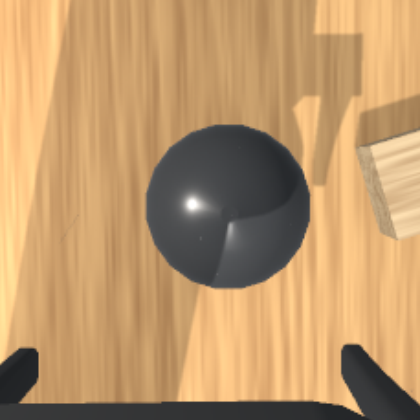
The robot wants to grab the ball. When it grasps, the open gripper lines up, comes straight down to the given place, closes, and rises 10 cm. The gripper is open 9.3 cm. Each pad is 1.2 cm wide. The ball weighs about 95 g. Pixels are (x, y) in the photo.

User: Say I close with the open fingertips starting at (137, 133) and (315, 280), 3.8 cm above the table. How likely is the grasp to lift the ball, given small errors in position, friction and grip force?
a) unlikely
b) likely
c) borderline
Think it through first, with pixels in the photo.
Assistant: Way in: clear.
The fingers overlap it by 2.9 cm from their tips.
Width at the pads: 6.5 cm
Once gripped, the pads press on it about 10° from head-on.
Weight: about 95 g
Center of mass: (228, 206), 0.1 cm horizontally from the middle of where it's gripped
The pads can hold that.
Answer: b
